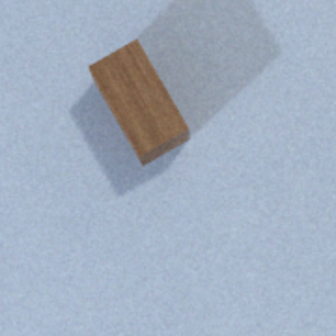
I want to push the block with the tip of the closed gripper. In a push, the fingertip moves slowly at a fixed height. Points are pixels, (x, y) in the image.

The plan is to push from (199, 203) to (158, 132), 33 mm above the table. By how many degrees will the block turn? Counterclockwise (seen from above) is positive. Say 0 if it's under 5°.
0
